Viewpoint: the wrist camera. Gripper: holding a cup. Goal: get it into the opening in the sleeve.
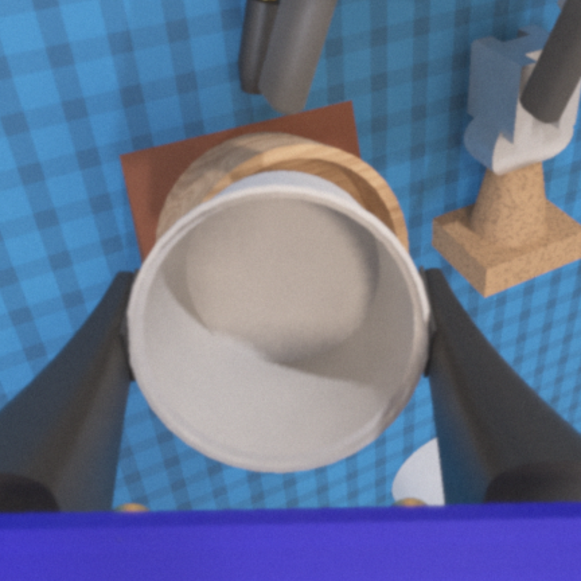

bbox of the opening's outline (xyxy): [191, 158, 397, 371]
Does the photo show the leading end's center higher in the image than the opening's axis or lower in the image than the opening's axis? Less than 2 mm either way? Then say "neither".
higher
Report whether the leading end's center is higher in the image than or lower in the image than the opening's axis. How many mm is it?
higher, 3.1 mm
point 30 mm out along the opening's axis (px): (351, 306)
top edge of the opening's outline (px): (299, 158)
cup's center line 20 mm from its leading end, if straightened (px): (315, 296)
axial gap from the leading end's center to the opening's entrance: 9.0 mm
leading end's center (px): (283, 269)
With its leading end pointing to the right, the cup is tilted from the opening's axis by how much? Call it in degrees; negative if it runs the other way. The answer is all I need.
21
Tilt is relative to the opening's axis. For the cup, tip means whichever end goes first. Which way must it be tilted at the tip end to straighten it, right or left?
left
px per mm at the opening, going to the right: 3.6
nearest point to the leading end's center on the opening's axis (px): (314, 277)
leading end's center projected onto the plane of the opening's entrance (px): (271, 259)
